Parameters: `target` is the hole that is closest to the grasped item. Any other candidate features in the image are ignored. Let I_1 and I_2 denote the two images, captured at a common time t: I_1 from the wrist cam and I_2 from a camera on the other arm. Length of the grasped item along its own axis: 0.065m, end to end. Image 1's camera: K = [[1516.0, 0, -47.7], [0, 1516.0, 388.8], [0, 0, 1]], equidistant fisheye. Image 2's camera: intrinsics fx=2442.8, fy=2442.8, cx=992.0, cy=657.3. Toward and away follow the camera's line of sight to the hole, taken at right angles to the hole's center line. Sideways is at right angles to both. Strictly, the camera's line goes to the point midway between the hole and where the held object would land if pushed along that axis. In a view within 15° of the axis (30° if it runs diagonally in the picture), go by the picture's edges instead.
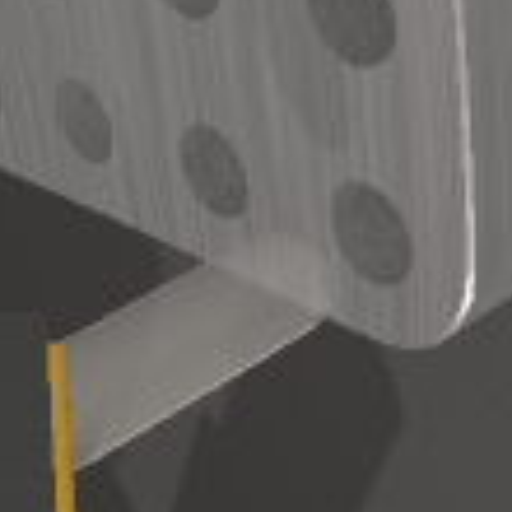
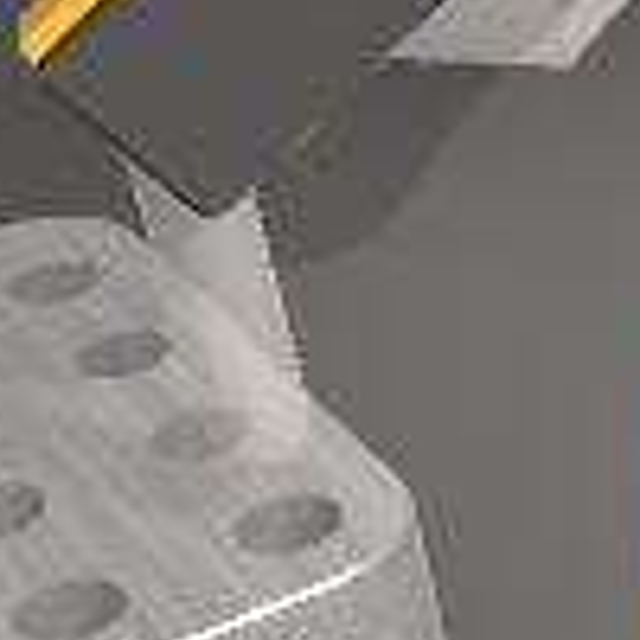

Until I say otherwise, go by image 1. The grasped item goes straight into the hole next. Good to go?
Yes. It's lined up and straight, so slide it straight in.
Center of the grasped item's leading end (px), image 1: [317, 262]
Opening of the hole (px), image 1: [370, 234]
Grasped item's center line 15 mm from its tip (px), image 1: [175, 344]
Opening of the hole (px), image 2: [287, 523]
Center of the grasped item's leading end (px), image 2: [270, 463]
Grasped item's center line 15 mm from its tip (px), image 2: [227, 309]
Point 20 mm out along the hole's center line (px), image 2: [232, 321]
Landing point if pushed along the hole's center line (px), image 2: [286, 523]
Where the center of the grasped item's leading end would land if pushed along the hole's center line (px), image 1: [369, 232]
